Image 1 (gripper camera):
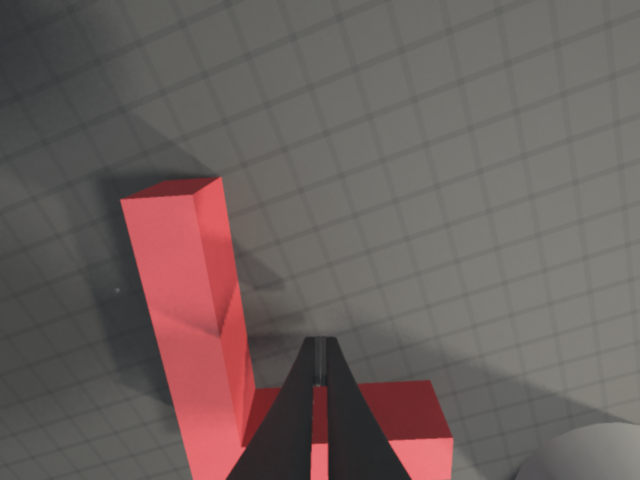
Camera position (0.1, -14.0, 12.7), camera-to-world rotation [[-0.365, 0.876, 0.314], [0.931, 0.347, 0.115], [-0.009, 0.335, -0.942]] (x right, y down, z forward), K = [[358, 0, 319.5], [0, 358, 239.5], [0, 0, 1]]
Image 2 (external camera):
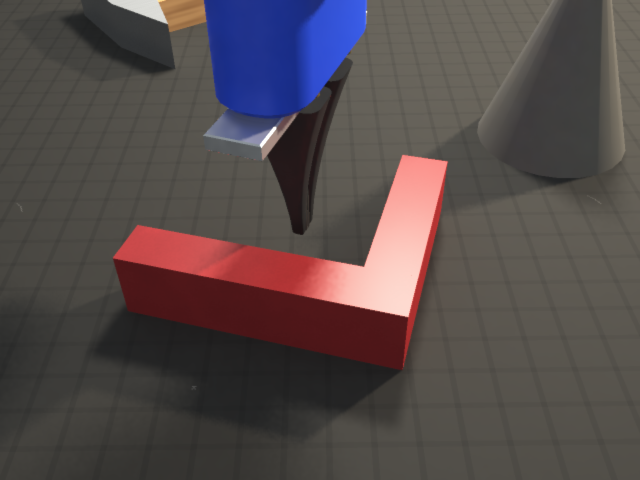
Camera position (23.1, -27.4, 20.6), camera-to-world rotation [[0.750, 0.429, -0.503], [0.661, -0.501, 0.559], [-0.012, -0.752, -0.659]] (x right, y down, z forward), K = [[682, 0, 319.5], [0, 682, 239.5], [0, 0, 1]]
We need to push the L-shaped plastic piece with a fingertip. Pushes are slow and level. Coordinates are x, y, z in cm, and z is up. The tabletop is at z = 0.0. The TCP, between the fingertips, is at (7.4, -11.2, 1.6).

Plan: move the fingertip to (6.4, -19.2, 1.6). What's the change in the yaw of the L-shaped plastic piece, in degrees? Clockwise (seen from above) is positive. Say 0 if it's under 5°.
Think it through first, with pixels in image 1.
The push goes from (320, 341) to (106, 240).
In image 1, it goes mostly left.
The center of mass is at (266, 378).
The push's line passes above the center of mass.
Pushing left, above the center of mass, turns it counterclockwise.
Answer: -25
